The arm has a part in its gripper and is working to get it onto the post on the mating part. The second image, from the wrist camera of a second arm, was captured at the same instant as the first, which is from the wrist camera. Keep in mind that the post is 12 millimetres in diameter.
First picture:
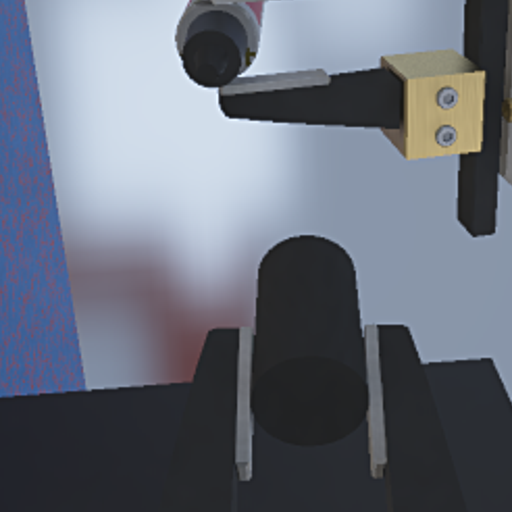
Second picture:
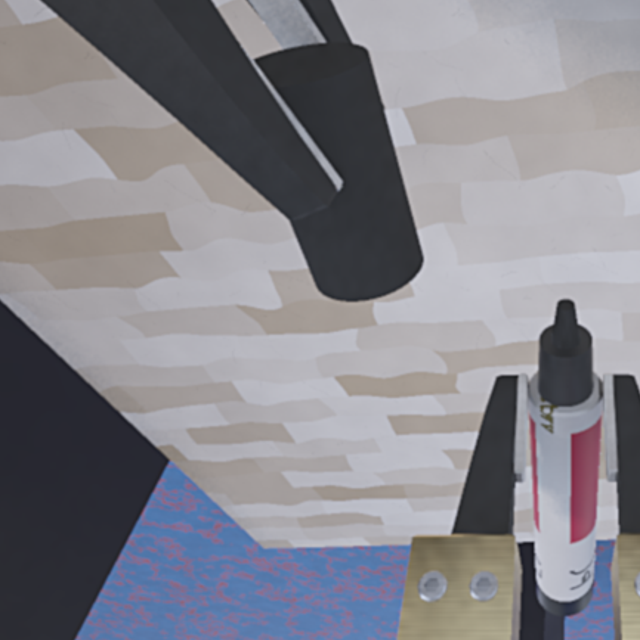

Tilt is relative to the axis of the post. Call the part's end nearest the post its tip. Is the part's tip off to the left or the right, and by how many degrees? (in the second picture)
The right, 5°

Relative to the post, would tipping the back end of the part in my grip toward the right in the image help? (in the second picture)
Yes

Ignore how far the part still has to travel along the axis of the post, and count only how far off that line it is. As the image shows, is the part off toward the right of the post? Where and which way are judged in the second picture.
No

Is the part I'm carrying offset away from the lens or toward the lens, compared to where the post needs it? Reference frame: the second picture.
It's offset toward the lens.

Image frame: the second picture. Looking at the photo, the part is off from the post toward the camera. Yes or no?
Yes

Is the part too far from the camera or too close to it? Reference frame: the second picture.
Too close to the camera, by 10.8 mm.
